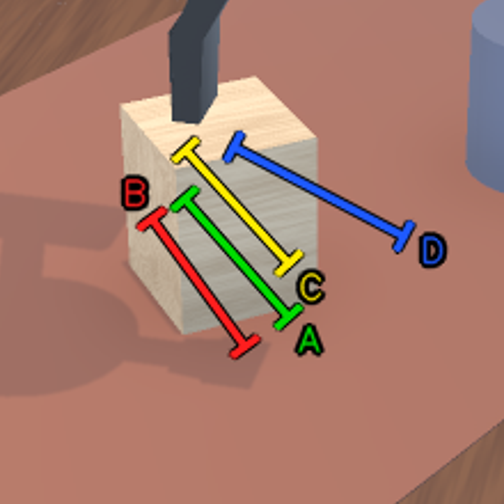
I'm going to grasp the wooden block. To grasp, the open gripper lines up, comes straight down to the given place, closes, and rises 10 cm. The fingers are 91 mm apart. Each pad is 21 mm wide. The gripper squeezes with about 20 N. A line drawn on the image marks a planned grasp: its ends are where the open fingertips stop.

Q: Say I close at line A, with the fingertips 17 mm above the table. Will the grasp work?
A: Yes.
